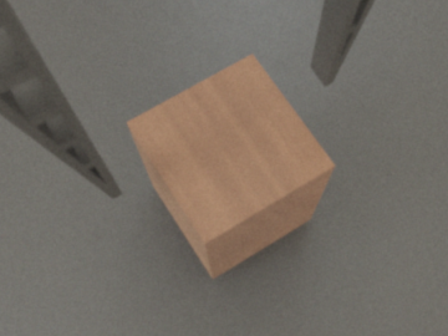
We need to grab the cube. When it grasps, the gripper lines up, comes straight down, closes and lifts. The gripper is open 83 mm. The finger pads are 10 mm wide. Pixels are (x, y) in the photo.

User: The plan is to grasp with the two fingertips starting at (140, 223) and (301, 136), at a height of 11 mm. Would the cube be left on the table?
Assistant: No.
